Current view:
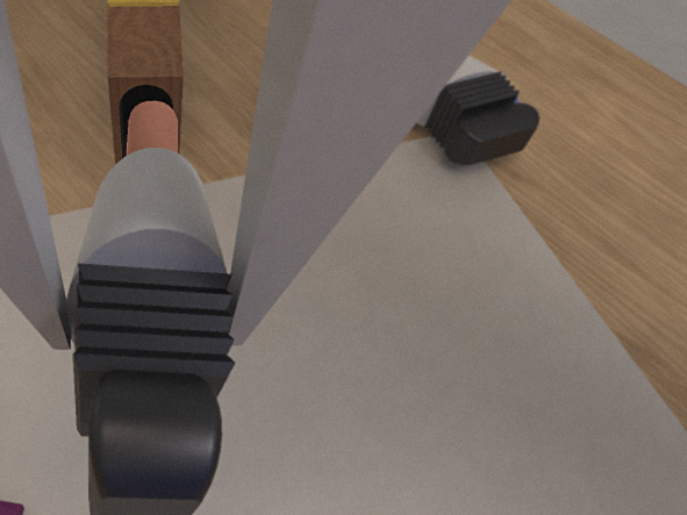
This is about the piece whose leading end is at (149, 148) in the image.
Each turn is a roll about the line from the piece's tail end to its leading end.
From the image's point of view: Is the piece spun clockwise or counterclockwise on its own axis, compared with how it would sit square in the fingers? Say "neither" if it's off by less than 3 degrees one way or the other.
clockwise
